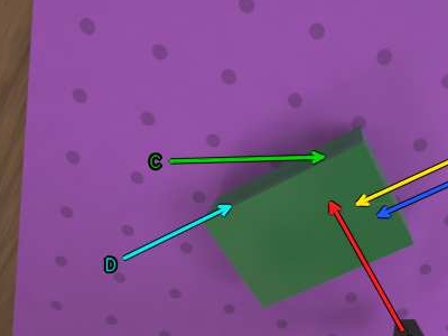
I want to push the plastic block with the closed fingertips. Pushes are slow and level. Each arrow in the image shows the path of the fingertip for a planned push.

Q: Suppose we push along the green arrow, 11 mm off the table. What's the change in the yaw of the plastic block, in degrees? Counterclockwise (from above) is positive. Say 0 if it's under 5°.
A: -15
